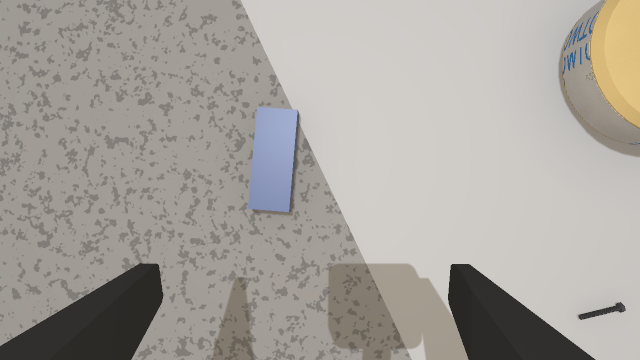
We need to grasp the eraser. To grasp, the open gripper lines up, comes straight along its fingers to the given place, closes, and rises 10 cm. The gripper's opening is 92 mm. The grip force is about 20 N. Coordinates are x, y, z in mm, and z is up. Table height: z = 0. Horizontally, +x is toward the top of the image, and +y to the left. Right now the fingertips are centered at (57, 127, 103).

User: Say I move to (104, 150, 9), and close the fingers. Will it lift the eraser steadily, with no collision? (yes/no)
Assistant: yes
